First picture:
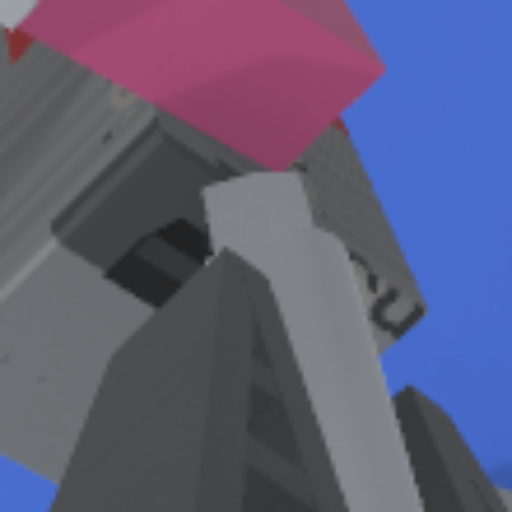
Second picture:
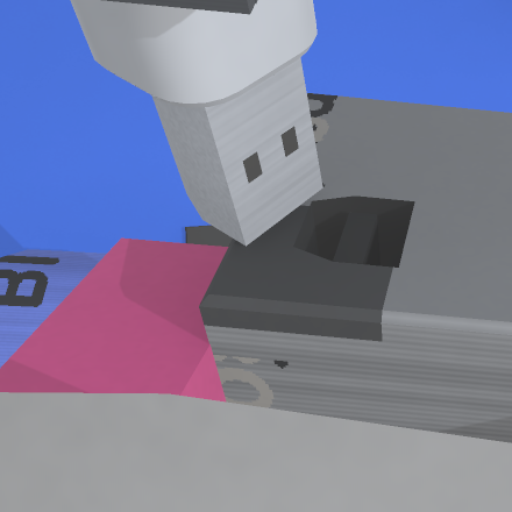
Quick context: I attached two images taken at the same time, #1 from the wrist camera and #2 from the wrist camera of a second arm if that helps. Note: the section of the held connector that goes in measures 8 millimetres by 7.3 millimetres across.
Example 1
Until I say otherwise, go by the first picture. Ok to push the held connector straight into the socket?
No. Swing the held connector's back end 4° right and 7° away from the camera, pivoting on its tip. Roll it 31° counterclockwise, as seen from its back end. Move the held connector 7.6 mm left and 3.0 mm away from the camera. Then slide it straight in.
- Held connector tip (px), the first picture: [261, 215]
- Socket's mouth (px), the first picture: [175, 268]
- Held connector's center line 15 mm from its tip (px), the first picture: [286, 324]
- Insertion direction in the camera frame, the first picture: [-0.11, -0.61, 0.78]
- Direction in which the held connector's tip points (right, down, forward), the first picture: [0.00, -0.54, 0.84]
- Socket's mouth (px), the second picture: [355, 228]
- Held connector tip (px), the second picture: [250, 197]
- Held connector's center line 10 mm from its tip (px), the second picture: [217, 75]
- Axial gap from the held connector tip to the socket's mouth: 0.9 mm
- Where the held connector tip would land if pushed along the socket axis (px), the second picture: [252, 207]
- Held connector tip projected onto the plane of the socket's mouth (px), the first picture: [259, 209]

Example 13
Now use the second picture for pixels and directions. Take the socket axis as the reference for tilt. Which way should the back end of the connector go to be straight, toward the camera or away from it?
Away from the camera, by 8°.
